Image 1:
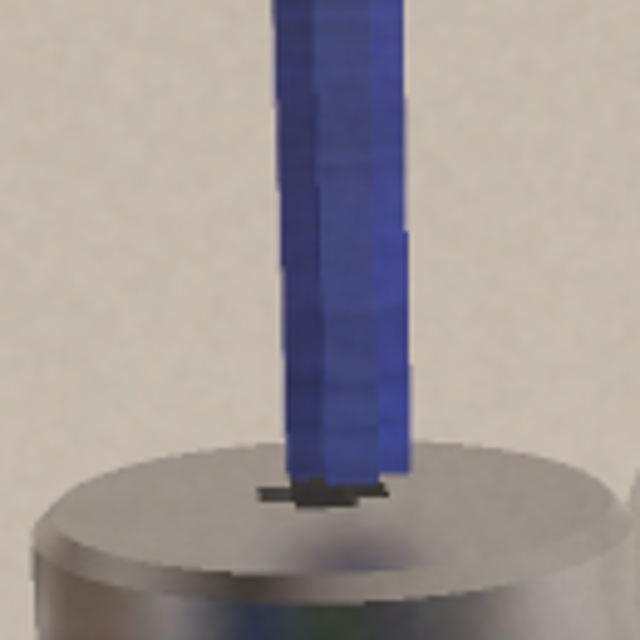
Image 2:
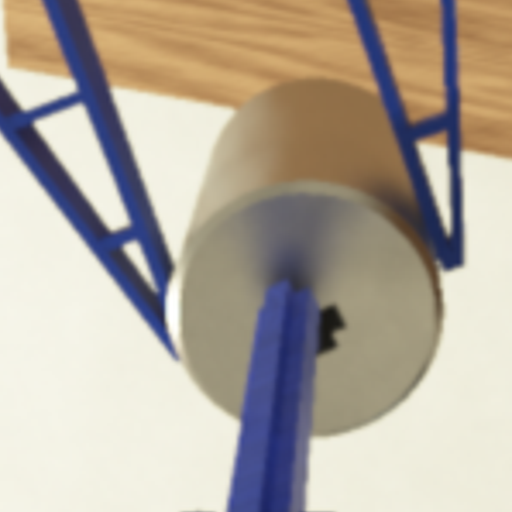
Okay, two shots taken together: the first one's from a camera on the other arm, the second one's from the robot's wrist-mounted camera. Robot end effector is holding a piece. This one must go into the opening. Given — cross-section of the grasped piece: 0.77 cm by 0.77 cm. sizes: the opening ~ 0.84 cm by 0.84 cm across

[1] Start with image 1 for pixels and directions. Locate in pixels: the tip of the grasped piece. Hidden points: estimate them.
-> (347, 471)
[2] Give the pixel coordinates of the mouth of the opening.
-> (322, 492)
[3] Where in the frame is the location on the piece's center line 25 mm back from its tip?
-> (338, 67)
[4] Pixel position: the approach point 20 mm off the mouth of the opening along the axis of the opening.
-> (314, 183)
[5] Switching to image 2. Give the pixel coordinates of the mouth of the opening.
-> (313, 327)
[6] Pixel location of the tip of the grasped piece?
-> (289, 307)
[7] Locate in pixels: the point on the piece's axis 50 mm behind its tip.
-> (270, 466)
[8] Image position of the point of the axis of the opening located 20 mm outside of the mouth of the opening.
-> (310, 384)
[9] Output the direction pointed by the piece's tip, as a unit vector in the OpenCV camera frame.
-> [0.09, -0.38, 0.92]
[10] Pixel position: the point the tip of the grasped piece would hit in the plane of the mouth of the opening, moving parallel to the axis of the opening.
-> (289, 300)
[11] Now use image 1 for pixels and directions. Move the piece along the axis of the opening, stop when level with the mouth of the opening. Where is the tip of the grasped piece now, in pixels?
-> (348, 510)
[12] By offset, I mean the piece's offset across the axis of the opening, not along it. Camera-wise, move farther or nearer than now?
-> Farther
